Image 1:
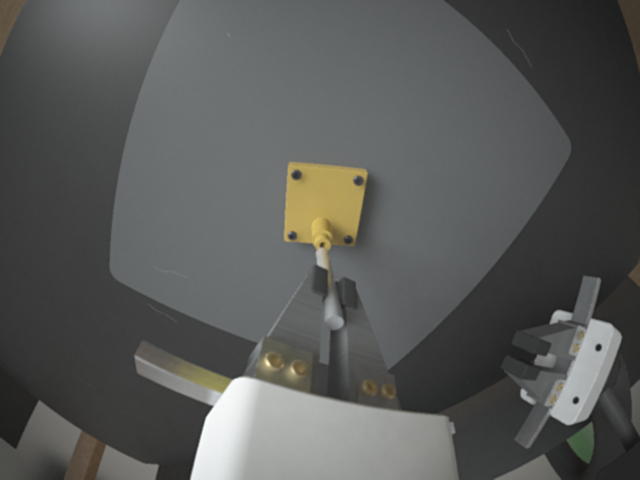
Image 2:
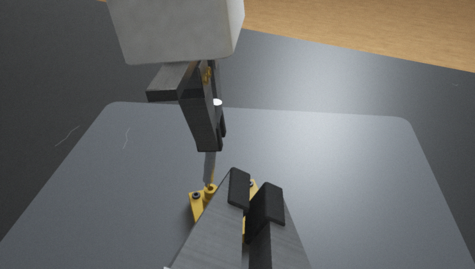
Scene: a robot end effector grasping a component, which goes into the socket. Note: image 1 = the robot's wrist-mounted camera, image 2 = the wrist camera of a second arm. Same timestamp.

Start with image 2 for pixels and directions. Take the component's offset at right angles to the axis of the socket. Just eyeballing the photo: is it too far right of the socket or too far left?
It's too far left.
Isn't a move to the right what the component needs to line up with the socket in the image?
Yes
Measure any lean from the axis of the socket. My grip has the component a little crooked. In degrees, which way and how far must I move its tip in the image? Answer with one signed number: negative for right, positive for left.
-8°
